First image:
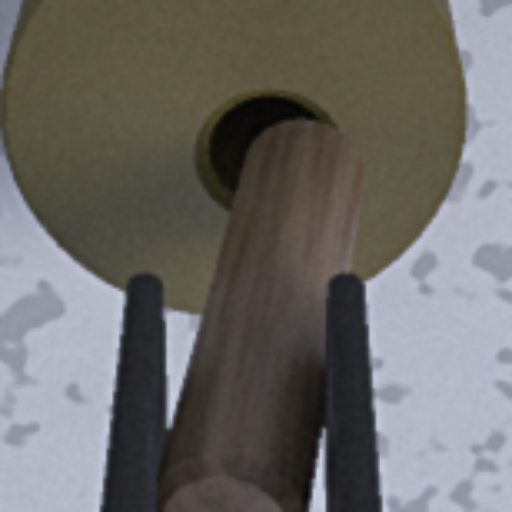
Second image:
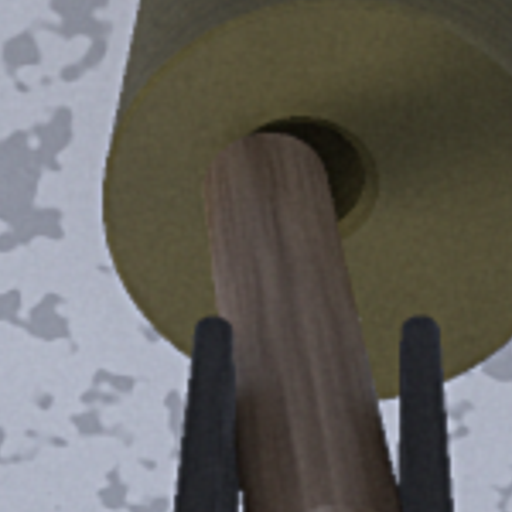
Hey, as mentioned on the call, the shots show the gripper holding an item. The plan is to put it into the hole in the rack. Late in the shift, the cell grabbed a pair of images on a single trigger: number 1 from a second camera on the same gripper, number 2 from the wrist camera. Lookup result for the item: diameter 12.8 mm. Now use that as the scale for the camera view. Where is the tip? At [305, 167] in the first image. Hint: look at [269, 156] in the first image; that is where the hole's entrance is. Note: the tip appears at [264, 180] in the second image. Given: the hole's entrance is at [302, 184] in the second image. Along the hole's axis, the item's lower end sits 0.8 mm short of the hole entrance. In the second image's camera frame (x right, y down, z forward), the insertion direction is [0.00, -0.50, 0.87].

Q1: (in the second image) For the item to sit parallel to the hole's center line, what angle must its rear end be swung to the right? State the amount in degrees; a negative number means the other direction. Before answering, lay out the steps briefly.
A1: Tip at [264, 180]
50 mm back along its center line: [318, 491]
If it were straight, that would be at [243, 487]
The difference has a component of 74.9 px to the right
At about 12.25 px/mm, that's 74.9 / 12.25 = 6.1 mm
Its rear end leans asin(6.1 / 50) = 7° that way, so its tip points to the left
=> -7
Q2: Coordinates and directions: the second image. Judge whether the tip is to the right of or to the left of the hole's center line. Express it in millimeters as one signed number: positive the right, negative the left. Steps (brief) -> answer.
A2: Tip at [264, 180], hole at [302, 184]
Gap along the axis ≈ 0.8 mm
Pushed straight in, it lands at [264, 176]
Its miss has a component of 37.8 px to the left
Scale that way ≈ 9.65 px/mm
Offset = 37.8 / 9.65 = 3.9 mm
=> -3.9
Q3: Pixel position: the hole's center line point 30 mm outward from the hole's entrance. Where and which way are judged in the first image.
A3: [269, 311]
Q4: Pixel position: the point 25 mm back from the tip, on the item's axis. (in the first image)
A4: [278, 291]
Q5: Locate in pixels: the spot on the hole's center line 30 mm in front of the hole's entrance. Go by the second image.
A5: [296, 350]
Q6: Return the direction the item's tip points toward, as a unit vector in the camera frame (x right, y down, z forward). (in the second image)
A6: [-0.12, -0.50, 0.86]
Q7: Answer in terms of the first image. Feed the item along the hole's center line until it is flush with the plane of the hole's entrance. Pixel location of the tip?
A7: [305, 164]
